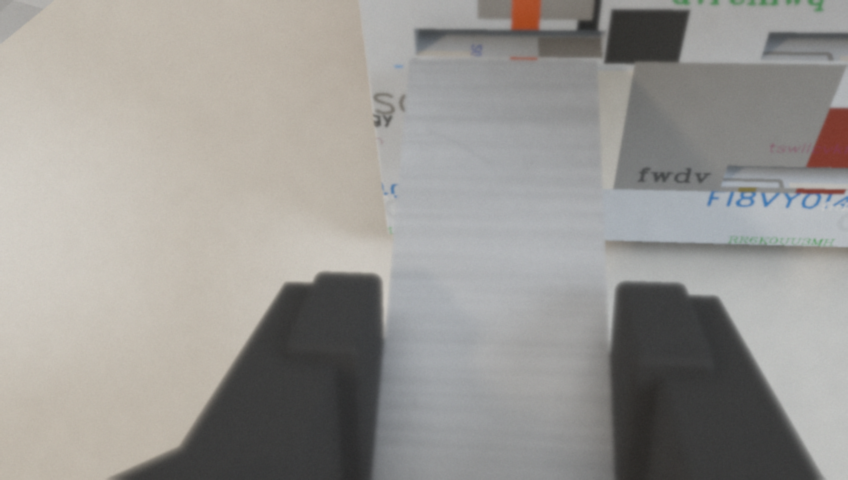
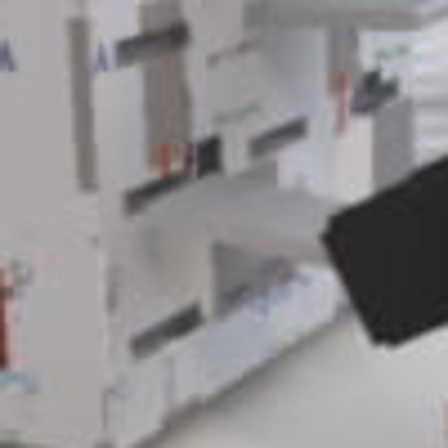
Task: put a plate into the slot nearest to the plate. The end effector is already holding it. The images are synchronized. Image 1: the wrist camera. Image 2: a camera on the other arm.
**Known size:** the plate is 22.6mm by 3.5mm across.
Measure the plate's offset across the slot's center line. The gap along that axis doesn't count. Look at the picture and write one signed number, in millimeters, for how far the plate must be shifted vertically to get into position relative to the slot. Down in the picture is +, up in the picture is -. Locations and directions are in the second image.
-0.7 mm

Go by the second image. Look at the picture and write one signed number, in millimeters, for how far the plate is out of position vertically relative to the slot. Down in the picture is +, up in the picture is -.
+0.7 mm

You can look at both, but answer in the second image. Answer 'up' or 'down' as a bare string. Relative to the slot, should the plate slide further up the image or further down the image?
up

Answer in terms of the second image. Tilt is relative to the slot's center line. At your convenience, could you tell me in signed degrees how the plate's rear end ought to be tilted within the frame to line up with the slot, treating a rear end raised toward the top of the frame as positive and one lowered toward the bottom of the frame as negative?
+8°

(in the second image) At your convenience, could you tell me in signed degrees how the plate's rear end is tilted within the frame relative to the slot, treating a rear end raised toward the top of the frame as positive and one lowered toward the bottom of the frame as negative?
-8°

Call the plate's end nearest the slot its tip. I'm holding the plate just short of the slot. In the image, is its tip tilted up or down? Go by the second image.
Up

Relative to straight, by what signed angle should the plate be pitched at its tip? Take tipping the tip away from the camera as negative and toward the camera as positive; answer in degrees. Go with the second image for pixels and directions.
-2°
